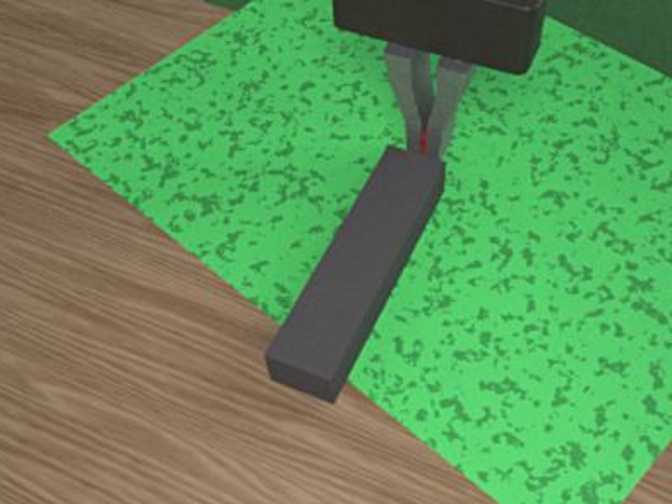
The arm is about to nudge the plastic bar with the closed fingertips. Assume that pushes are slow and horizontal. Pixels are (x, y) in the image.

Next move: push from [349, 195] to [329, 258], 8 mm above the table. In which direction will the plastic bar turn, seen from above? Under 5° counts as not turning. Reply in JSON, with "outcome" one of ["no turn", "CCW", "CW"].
{"outcome": "no turn"}
